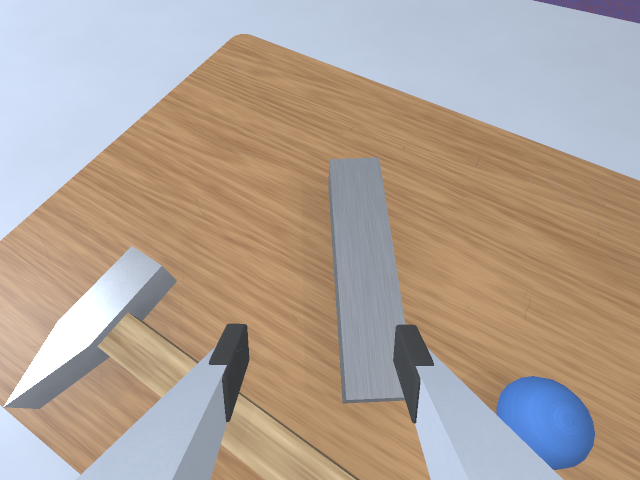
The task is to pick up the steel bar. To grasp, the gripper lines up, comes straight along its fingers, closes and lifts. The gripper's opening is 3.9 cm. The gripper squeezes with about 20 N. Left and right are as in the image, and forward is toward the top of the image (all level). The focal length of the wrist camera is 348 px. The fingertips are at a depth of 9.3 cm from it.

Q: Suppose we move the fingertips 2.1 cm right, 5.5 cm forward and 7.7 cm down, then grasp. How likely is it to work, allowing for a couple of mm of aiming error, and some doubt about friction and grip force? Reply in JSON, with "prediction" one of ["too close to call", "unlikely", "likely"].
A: {"prediction": "likely"}

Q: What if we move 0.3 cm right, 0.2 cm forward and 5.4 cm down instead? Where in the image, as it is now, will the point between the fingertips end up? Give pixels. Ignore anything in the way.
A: (327, 364)

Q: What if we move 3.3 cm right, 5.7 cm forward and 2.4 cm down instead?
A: (401, 212)
